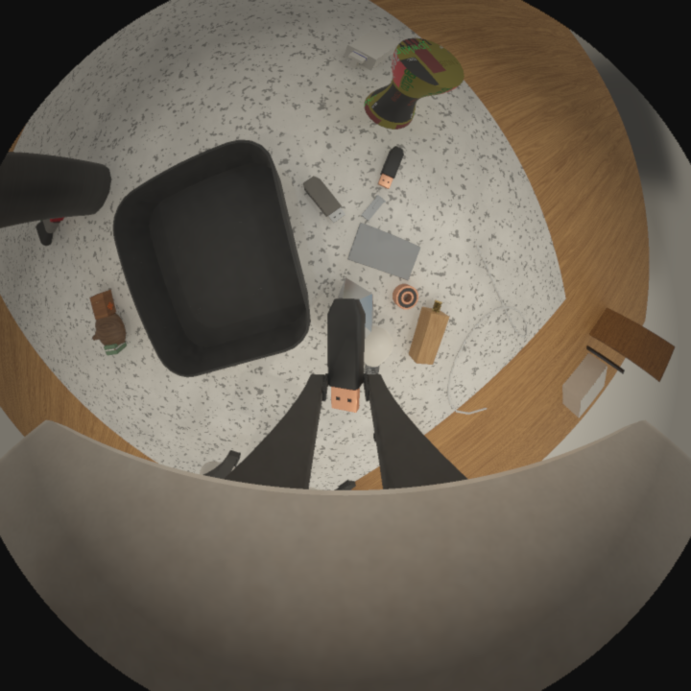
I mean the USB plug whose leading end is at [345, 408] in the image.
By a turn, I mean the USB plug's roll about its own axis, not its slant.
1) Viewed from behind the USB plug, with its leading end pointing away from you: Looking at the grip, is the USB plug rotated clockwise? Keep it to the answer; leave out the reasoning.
Yes
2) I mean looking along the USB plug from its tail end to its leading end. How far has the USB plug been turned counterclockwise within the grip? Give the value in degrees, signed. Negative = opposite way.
-19
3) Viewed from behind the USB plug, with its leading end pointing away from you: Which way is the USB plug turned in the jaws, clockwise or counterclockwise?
Clockwise
